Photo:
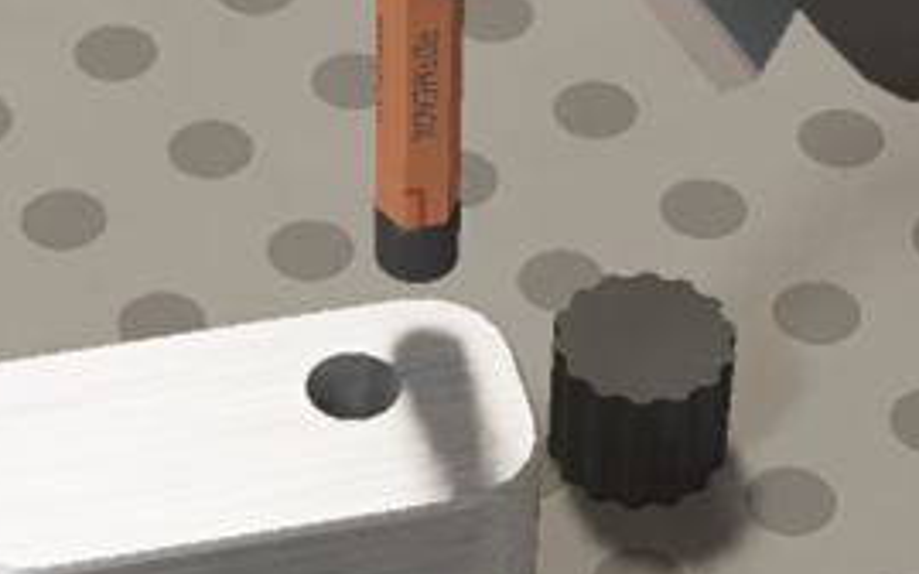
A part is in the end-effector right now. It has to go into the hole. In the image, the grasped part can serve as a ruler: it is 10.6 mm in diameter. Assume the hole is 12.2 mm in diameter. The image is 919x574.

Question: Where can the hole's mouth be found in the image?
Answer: x=352, y=386
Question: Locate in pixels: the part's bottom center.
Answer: x=416, y=258
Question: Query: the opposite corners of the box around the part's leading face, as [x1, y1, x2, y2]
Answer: [382, 232, 451, 283]
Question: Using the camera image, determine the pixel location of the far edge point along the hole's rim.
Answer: x=353, y=351
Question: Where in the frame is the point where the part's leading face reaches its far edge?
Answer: x=417, y=232
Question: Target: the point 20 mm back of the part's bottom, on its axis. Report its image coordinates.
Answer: x=418, y=145
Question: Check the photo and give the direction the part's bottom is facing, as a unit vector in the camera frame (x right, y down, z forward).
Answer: [0.03, 0.66, 0.75]
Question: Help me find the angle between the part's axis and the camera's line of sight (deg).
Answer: 43
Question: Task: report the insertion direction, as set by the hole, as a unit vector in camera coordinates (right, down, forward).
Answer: [0.02, 0.69, 0.73]
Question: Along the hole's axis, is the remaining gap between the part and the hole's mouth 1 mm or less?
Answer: No
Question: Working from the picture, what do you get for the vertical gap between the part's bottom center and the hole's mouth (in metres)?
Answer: 0.010
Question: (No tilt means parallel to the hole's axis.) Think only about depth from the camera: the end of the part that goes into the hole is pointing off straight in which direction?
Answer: Away from the camera
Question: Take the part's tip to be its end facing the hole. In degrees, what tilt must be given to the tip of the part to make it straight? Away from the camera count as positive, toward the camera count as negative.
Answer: -2°
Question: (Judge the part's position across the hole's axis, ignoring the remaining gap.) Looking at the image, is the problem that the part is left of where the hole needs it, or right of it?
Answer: It's right of it.
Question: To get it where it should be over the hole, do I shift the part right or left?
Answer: left
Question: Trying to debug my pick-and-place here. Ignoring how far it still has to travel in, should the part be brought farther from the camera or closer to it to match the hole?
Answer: Closer
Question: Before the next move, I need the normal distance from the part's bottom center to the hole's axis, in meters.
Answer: 0.015
